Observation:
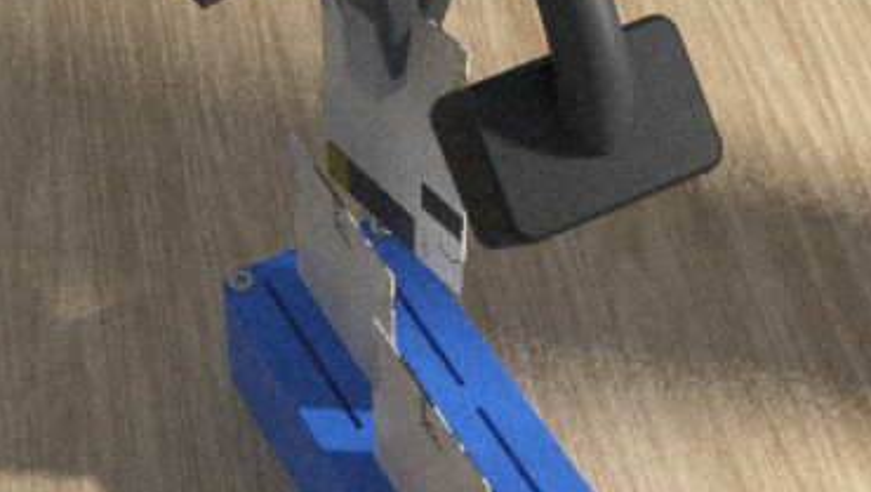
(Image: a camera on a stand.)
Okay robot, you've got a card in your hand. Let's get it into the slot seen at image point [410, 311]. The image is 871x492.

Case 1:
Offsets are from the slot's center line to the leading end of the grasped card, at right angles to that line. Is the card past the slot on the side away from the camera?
Yes
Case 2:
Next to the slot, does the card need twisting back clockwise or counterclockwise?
clockwise
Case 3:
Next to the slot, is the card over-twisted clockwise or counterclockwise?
counterclockwise
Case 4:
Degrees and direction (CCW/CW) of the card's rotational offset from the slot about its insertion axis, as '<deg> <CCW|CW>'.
11 CCW
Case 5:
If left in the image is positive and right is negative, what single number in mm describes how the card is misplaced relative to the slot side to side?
+4.1 mm
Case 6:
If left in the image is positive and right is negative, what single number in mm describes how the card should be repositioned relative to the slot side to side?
-4.1 mm
